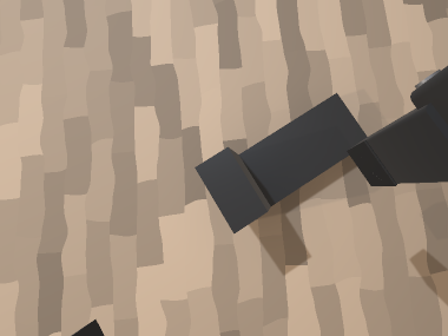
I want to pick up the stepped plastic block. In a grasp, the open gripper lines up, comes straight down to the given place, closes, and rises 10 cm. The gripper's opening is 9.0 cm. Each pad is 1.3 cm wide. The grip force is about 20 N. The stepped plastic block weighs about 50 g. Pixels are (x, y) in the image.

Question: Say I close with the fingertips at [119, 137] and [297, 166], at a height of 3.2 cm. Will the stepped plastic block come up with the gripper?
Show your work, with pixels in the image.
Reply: Way in: clear.
The fingers overlap it by 1.8 cm from their tips.
They only catch its edge, so the first finger pushes it aside.
Answer: No.
